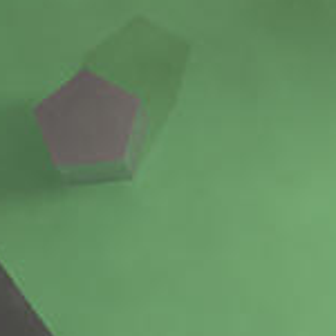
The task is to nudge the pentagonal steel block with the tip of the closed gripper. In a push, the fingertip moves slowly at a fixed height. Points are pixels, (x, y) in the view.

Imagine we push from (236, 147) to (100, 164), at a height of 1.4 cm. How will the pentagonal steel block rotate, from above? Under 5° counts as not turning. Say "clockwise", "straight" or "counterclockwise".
clockwise
